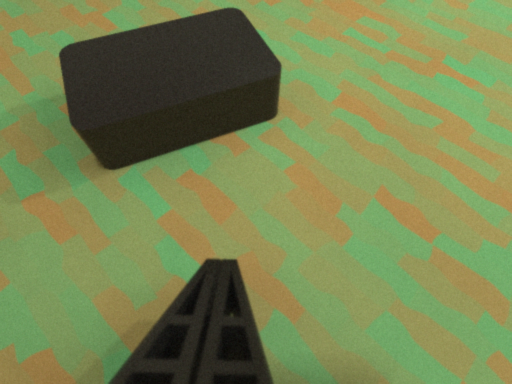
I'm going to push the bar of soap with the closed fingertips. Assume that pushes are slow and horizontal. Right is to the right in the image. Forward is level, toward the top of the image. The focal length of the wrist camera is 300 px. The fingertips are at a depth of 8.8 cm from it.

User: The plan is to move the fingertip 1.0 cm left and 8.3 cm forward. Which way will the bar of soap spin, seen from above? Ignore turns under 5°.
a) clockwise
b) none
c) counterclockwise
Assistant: c

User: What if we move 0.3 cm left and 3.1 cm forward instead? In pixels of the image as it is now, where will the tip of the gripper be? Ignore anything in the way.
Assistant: [217, 189]

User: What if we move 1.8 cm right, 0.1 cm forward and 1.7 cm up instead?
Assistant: [290, 255]

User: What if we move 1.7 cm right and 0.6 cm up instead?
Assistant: [280, 273]

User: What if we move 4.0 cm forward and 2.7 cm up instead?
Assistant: [221, 111]

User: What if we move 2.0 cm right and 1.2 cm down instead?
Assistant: [285, 287]

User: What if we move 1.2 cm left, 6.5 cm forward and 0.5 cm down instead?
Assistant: [202, 125]
